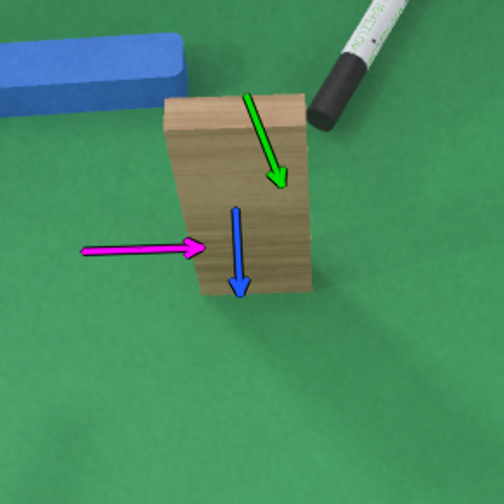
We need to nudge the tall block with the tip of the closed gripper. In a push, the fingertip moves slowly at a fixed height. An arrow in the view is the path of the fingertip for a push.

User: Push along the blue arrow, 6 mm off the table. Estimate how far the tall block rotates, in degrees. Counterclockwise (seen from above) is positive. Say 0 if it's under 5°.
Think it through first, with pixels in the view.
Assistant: The push goes from (235, 210) to (240, 293).
In the view, it goes mostly down.
The center of mass is at (247, 206). Projected to the push's height, it's at (256, 274).
The push's line passes left of the center of mass.
Pushing down, left of the center of mass, turns it counterclockwise.
Answer: 56
